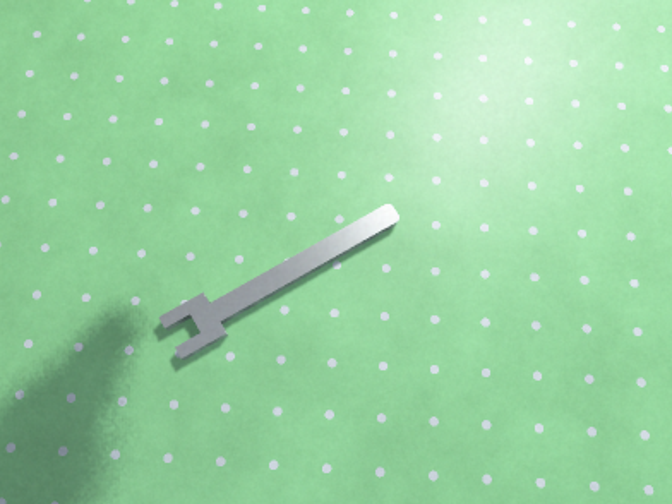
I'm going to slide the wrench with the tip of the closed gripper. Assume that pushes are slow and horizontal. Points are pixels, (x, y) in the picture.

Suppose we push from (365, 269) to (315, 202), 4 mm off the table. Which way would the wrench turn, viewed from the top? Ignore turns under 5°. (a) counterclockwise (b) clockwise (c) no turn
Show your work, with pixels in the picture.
In the picture, it goes mostly up.
The center of mass is at (275, 280).
The push's line passes right of the center of mass.
Pushing up, right of the center of mass, turns it counterclockwise.
Answer: a
